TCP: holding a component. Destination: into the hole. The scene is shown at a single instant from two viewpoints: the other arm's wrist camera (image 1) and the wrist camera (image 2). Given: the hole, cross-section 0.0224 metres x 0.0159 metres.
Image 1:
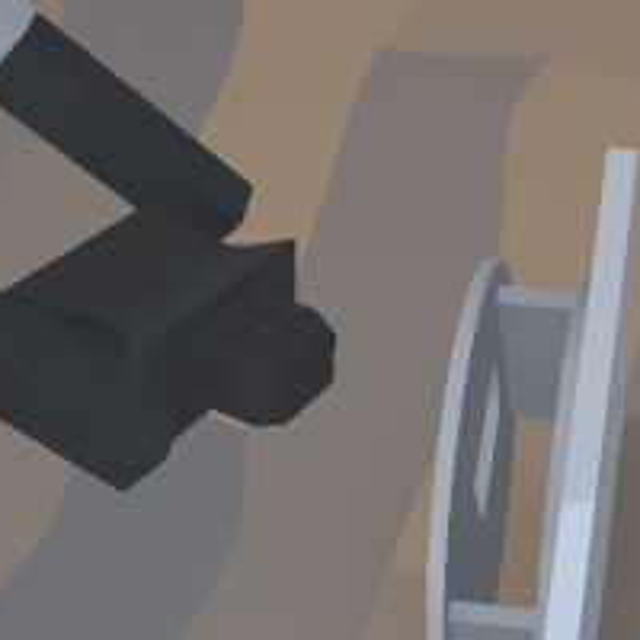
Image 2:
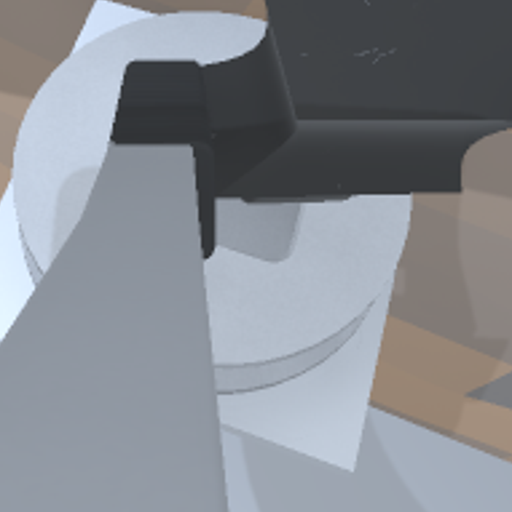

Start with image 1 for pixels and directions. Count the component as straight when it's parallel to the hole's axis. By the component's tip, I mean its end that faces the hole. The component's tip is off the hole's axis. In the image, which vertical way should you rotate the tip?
Up
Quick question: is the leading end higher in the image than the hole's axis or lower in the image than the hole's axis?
higher
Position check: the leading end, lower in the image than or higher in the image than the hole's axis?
higher
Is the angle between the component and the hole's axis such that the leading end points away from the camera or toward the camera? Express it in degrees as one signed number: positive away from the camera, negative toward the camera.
-11
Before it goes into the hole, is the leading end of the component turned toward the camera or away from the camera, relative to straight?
toward
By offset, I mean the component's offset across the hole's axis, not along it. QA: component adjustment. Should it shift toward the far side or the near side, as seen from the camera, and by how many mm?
Far side, 2.8 mm
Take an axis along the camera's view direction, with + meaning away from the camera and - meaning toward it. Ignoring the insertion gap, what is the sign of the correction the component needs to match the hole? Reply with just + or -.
+
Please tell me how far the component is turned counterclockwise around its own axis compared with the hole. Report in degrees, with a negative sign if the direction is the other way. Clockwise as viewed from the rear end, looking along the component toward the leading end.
30
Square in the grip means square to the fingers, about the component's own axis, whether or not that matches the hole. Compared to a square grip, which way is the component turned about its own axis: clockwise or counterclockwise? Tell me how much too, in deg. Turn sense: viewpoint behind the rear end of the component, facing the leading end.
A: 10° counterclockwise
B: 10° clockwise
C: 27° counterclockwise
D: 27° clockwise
A
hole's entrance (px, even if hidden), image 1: (473, 441)
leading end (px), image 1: (309, 377)
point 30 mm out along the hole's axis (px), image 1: (289, 422)
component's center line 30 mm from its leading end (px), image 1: (148, 312)
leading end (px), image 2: (277, 172)
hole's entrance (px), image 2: (236, 205)
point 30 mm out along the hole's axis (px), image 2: (256, 121)
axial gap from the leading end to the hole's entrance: 26.6 mm
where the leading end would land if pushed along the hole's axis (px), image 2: (256, 242)
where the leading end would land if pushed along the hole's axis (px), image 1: (475, 394)
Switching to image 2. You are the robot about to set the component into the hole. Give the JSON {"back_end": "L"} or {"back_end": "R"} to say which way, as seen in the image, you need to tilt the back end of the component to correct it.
{"back_end": "L"}
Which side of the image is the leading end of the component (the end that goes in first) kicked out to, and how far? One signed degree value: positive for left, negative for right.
18°
